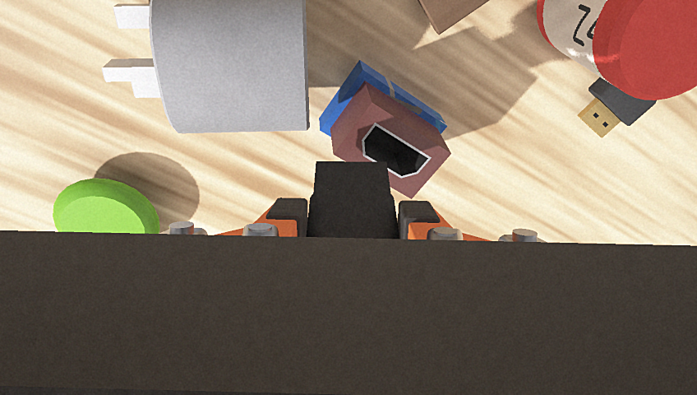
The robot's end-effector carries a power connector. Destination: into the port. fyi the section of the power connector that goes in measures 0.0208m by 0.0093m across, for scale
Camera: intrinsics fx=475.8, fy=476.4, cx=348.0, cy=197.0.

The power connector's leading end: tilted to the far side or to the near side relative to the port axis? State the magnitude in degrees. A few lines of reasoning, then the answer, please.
If it were straight, the power connector would be seen about 31° from end-on
It's seen about 34° from end-on
Its back end leans 34 - 31 = 3° to the far side, so its leading end points to the near side
=> near side, 3°
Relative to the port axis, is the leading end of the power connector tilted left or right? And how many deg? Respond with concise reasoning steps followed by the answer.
Leading end at (351, 174)
20 mm back along its center line: (352, 216)
If it were straight, that would be at (357, 212)
The difference has a component of 6.6 px left
At about 3.75 px/mm, that's 6.6 / 3.75 = 1.8 mm
Its back end leans asin(1.8 / 20) = 5° that way, so its leading end points right
=> right, 5°
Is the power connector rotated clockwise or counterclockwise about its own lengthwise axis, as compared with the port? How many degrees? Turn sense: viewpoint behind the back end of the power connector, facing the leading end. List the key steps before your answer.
Across its leading end, its midline runs from (316, 173) to (385, 174)
Matched to the port, that would run from (322, 157) to (378, 190)
So it's rolled about 34° counterclockwise
=> counterclockwise, 34°
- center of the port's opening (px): (393, 154)
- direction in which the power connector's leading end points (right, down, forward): [-0.01, -0.60, 0.80]
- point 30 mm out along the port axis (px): (411, 206)
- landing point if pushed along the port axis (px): (348, 157)
